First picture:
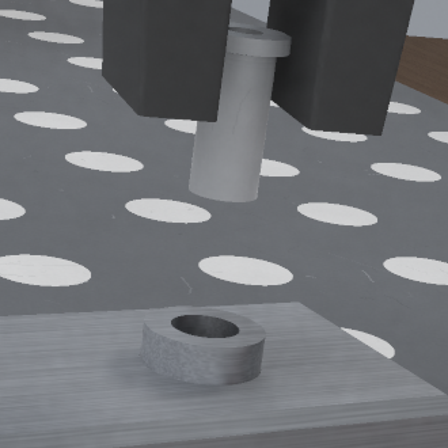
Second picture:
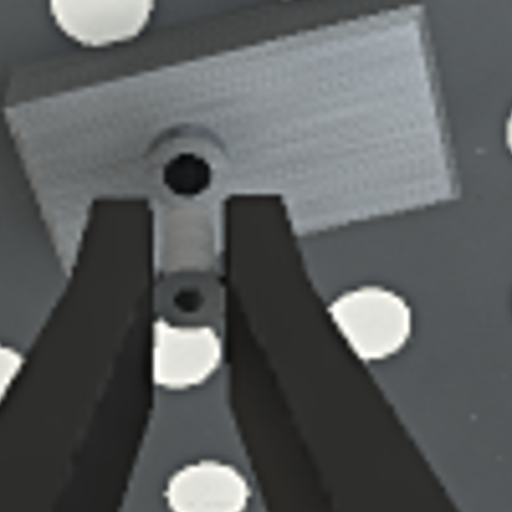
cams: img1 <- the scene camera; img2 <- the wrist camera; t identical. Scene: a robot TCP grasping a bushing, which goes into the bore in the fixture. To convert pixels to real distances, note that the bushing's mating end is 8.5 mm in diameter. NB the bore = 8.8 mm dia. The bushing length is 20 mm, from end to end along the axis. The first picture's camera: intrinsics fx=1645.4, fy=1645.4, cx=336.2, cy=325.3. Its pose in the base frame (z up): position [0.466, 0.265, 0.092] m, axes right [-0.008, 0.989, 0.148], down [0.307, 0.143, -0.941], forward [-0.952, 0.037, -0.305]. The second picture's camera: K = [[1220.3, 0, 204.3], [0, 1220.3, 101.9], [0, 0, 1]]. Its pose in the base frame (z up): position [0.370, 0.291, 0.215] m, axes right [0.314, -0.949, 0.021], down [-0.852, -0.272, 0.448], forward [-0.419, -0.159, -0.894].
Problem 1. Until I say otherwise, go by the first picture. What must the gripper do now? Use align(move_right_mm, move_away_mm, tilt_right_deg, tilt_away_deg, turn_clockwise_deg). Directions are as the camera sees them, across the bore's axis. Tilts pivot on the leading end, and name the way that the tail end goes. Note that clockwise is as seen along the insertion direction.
align(0.0, 0.0, 0, 0, 0)

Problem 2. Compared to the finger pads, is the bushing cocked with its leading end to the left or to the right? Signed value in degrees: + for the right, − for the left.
0

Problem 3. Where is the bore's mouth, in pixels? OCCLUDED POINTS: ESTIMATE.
(205, 326)

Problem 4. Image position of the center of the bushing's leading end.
(222, 192)

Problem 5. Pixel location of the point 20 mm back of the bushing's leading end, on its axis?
(244, 32)

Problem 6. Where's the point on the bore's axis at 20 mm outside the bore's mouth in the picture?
(225, 174)

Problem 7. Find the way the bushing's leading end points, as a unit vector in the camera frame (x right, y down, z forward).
[-0.15, 0.94, 0.30]

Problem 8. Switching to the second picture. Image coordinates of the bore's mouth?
(187, 175)

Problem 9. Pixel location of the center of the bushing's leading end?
(188, 228)

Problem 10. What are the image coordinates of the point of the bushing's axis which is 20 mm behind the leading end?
(189, 299)

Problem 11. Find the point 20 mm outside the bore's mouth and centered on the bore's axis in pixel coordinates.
(188, 236)

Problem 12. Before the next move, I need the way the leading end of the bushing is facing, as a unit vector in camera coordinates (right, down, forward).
[-0.02, -0.45, 0.89]

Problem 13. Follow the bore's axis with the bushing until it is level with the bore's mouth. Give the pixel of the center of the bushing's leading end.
(187, 175)

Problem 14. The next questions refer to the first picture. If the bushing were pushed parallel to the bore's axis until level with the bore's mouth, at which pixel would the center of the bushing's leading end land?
(205, 326)

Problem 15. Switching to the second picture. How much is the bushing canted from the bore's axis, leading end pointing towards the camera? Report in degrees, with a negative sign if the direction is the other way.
0
